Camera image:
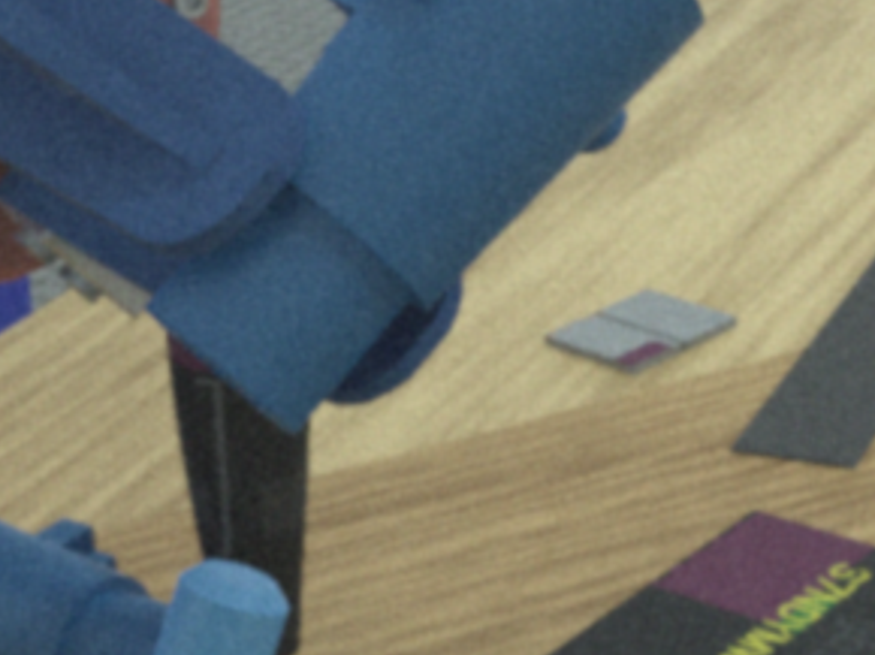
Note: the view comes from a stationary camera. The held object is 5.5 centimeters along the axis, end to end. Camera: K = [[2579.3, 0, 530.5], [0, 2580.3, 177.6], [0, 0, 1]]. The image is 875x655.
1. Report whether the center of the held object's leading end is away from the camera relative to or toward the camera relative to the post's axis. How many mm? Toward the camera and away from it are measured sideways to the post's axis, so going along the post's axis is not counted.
Away, 9.2 mm
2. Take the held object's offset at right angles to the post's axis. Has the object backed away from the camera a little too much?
Yes
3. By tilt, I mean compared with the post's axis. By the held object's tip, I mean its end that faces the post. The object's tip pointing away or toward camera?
toward
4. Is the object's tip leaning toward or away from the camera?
It's leaning toward the camera.
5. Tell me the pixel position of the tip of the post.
[239, 575]
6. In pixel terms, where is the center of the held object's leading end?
[218, 372]
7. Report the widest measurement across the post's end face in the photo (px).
78 px
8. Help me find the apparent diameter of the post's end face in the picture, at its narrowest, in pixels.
21 px
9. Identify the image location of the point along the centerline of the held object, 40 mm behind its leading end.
[491, 53]
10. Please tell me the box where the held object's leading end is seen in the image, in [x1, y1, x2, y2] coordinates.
[142, 308, 293, 436]
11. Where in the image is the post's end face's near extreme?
[237, 585]
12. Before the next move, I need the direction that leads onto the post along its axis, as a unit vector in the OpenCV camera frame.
[-0.31, 0.95, 0.09]
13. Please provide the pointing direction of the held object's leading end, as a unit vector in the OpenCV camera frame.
[-0.64, 0.76, -0.16]
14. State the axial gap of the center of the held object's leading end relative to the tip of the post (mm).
15.4 mm
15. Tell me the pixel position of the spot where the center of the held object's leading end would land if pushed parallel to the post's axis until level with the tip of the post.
[168, 526]
